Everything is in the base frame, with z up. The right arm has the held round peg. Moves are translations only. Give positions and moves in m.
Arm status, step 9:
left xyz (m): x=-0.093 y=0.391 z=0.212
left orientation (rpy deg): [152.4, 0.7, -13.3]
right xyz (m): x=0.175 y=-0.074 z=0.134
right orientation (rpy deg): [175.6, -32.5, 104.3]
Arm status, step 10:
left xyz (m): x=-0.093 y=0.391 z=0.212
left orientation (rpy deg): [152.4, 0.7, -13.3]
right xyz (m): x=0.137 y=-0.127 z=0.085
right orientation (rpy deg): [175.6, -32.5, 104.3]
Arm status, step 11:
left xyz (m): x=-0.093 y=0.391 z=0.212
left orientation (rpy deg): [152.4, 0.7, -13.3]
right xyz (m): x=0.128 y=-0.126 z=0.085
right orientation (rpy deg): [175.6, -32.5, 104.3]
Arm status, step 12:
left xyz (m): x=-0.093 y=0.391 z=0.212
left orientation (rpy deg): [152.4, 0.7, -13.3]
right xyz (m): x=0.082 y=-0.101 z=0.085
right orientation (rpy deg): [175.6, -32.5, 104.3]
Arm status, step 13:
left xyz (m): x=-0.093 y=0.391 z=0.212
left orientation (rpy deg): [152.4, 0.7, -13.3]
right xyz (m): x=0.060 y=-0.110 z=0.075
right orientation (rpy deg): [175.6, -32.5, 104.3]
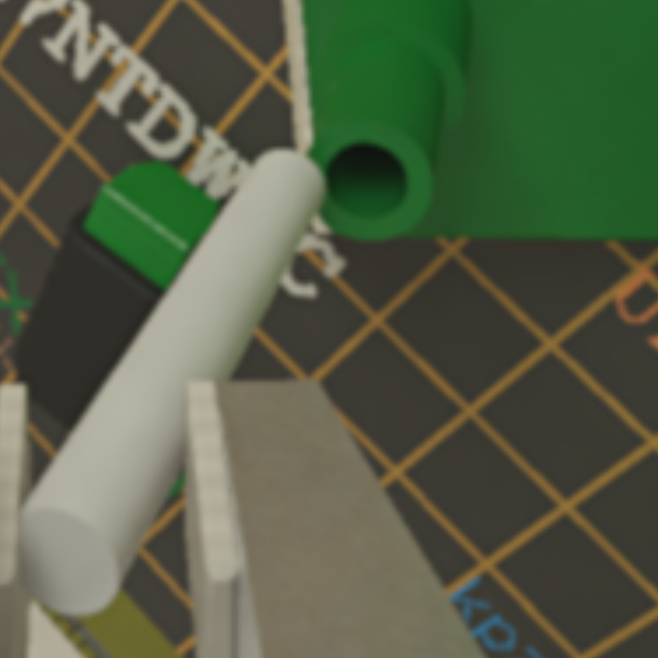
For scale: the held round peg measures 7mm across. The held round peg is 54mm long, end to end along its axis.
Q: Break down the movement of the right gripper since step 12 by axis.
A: x=-0.022 y=-0.009 z=-0.010
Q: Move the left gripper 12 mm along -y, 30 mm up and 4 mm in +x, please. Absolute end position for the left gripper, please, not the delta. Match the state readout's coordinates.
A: x=-0.089 y=0.379 z=0.242
